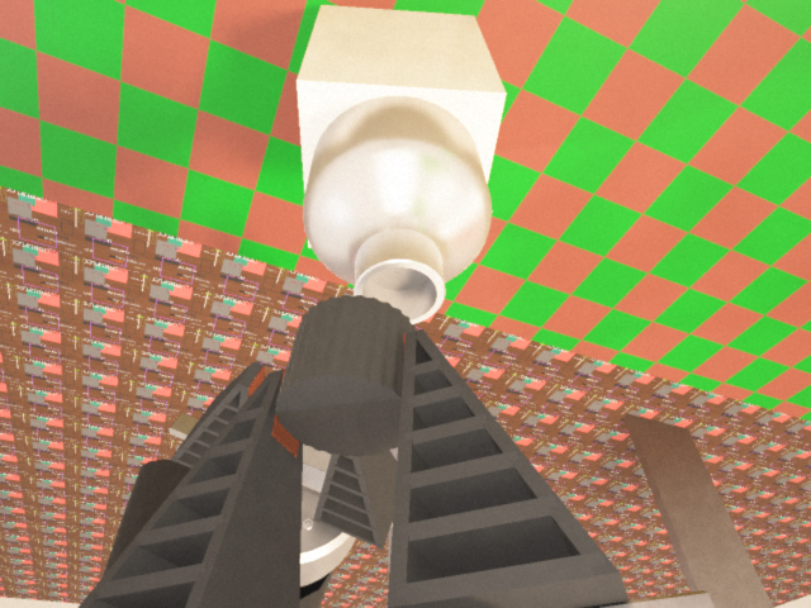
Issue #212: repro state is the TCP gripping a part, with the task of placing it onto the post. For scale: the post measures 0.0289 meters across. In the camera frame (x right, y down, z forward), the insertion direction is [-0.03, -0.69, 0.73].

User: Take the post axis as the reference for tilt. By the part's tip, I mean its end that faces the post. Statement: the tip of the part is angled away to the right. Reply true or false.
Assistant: true
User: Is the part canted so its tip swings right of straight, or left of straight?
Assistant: Right
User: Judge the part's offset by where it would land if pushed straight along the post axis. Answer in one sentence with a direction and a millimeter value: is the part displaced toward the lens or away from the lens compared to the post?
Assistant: It is displaced 2 mm toward the lens.
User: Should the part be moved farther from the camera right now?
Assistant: Yes
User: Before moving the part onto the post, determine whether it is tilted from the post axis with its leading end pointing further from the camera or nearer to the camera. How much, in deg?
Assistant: Further, 1 deg
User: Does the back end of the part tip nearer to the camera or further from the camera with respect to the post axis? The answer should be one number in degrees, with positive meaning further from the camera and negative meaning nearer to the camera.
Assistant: -1
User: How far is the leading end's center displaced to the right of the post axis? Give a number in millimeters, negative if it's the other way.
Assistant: -12
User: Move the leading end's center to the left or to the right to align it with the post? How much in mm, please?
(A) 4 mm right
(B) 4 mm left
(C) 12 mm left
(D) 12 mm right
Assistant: D
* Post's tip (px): (399, 295)
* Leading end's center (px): (358, 339)
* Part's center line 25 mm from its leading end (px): (346, 414)
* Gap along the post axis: 21 mm
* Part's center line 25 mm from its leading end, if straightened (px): (354, 416)
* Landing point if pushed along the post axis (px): (361, 289)
